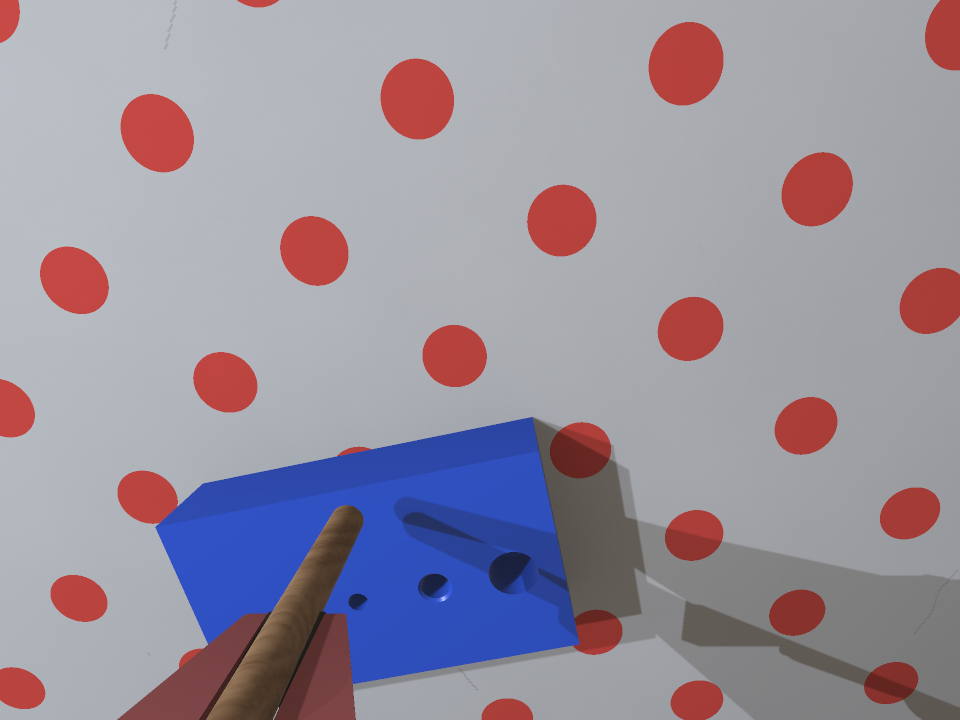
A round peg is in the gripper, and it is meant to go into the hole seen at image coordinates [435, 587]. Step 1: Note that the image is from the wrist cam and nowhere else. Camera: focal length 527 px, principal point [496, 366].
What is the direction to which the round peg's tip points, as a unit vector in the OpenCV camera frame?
[-0.03, -0.18, 0.98]

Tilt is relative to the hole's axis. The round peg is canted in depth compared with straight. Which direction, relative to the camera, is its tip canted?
Away from the camera

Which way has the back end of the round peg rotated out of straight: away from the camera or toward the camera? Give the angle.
Toward the camera, 6°

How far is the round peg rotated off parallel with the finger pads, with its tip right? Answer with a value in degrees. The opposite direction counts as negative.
-2

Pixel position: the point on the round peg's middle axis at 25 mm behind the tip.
[313, 582]

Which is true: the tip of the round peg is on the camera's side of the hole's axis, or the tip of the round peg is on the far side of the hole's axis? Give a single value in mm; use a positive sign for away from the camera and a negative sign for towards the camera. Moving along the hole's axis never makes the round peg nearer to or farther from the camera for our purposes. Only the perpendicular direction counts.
-20.8

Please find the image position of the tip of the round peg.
[348, 518]

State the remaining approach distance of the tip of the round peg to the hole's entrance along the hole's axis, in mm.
10.7 mm
